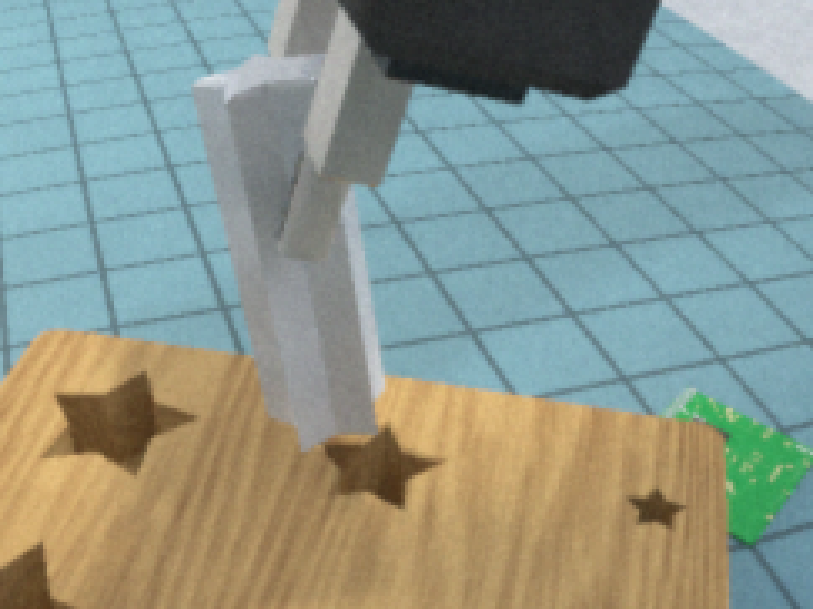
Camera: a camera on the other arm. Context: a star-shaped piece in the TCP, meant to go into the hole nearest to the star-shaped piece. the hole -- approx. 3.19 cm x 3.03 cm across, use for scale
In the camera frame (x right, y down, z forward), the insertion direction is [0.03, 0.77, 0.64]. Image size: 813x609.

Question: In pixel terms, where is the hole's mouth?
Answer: [375, 464]
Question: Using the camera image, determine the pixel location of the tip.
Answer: [331, 416]
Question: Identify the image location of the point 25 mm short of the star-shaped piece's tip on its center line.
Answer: [314, 331]
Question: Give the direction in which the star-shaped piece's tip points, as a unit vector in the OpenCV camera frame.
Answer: [0.17, 0.80, 0.58]
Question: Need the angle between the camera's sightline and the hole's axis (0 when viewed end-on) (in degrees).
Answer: 47
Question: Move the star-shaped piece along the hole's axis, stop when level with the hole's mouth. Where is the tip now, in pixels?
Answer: [331, 457]
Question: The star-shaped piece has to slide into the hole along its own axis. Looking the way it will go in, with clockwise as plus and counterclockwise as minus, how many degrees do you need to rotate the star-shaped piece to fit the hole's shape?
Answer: +25°
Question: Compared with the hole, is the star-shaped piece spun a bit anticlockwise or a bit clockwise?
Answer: anticlockwise
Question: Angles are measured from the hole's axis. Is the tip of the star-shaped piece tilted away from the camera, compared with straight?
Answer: No
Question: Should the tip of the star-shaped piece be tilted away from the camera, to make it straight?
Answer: Yes
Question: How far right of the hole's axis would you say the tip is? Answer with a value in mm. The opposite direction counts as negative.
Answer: -11
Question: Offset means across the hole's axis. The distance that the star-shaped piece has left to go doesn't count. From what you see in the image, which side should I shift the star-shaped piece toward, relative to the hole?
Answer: The right
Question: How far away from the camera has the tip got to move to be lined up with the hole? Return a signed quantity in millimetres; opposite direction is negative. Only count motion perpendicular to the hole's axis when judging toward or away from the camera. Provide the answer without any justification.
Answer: -3
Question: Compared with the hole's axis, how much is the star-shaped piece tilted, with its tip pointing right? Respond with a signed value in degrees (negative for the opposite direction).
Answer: +8
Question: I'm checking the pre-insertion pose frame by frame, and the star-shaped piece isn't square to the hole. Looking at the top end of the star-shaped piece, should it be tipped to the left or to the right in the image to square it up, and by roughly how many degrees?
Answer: To the right, about 8°
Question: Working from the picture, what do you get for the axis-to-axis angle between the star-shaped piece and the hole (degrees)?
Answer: 9
